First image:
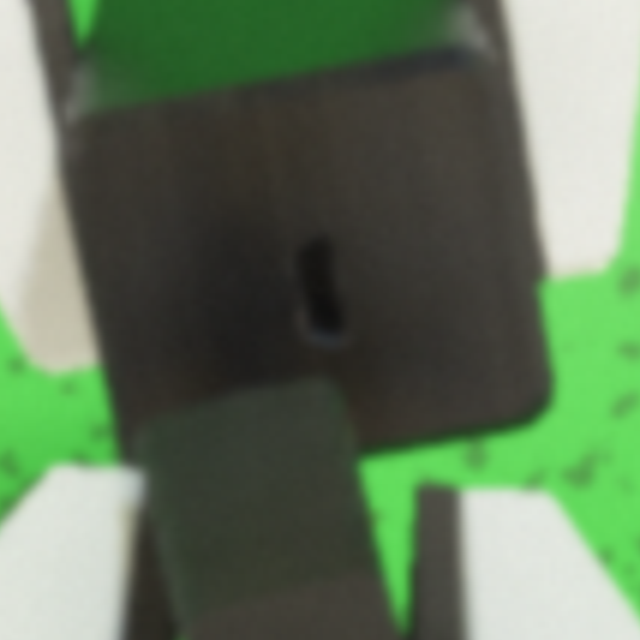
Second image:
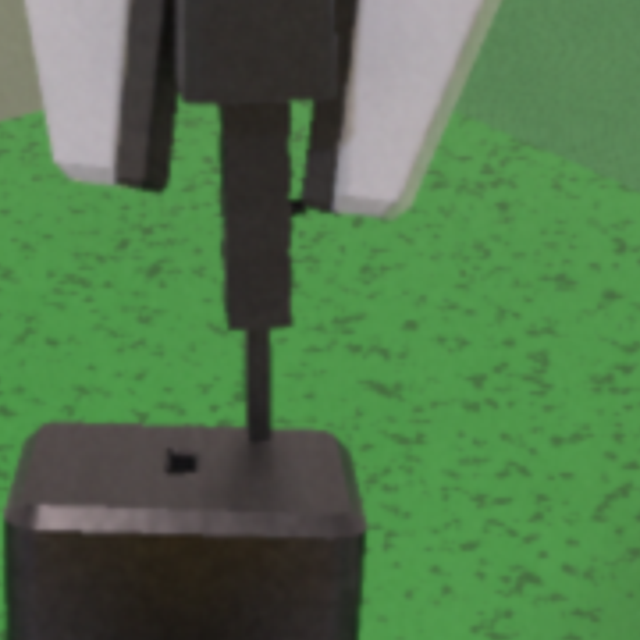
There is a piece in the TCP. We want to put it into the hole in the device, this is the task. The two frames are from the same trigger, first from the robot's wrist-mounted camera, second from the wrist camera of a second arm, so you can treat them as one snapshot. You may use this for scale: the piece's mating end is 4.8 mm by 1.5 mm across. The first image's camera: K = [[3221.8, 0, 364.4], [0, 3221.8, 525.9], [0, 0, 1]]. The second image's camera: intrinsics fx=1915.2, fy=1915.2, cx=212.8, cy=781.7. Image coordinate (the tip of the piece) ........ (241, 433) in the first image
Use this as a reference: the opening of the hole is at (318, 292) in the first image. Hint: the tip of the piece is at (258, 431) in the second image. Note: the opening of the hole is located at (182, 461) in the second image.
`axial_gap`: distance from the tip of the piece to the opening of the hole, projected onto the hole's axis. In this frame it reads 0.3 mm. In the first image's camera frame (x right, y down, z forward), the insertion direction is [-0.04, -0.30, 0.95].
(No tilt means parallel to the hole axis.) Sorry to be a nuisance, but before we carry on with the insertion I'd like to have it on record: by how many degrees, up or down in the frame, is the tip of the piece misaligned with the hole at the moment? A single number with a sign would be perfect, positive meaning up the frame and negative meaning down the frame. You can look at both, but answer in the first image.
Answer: -3°
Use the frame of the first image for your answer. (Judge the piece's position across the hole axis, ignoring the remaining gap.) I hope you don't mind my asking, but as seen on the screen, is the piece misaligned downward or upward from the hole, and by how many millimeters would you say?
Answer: Downward, 6.9 mm
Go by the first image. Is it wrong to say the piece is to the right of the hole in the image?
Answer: Yes
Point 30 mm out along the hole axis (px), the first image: (341, 470)
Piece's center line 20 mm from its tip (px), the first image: (267, 534)
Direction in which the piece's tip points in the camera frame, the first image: [-0.09, -0.24, 0.97]
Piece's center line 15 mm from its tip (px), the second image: (255, 199)
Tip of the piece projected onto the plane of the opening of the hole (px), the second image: (258, 435)
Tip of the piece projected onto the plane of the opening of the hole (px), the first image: (241, 431)
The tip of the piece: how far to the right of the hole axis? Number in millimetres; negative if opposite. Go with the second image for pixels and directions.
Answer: 4.8
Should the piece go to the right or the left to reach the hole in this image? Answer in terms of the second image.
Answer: The left
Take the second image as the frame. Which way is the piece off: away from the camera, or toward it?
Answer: away
